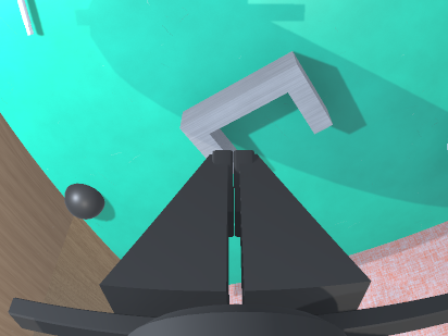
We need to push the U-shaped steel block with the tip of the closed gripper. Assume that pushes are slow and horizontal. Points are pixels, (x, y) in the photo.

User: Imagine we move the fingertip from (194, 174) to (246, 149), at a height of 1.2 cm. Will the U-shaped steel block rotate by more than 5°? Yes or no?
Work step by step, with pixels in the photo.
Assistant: In the photo, it goes mostly right.
The center of mass is at (251, 111).
The push's line passes below the center of mass.
Pushing right, below the center of mass, turns it counterclockwise.
Answer: Yes
